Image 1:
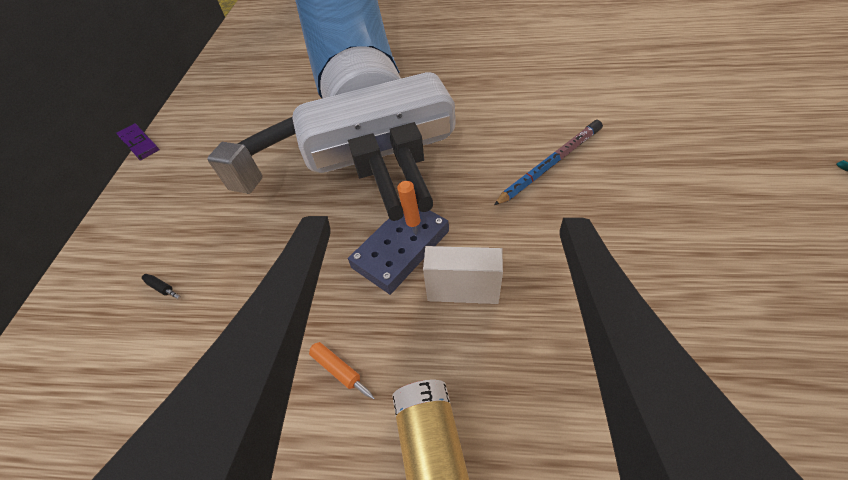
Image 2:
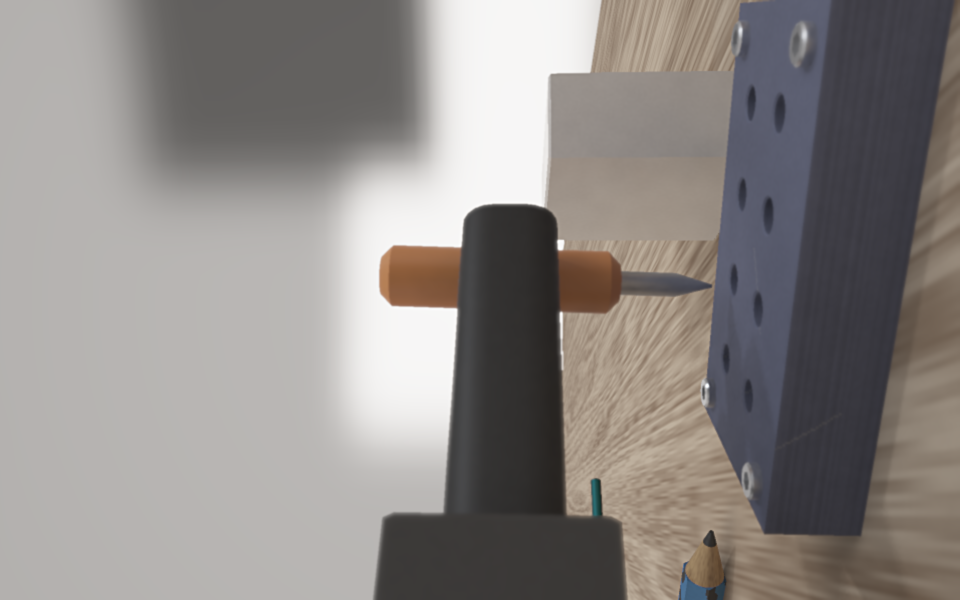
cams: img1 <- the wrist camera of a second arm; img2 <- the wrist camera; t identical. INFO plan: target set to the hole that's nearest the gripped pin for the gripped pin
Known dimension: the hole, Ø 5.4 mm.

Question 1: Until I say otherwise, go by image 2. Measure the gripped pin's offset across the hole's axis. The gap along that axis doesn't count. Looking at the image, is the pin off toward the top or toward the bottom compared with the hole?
It's off toward the bottom of the image.
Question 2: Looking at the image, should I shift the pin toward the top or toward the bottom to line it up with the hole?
Shift it toward the top of the image.
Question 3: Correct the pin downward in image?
No
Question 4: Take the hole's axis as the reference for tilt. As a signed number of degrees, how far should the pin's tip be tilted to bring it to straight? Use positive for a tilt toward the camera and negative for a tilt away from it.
+2°
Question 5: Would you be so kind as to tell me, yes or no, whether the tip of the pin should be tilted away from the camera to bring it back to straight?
No
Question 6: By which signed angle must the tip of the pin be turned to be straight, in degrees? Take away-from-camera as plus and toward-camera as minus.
-2°
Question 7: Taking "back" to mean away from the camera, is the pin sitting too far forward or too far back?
too far back
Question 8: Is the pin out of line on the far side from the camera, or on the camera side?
On the far side from the camera, 2 mm.
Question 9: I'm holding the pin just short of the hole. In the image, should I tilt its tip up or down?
Up
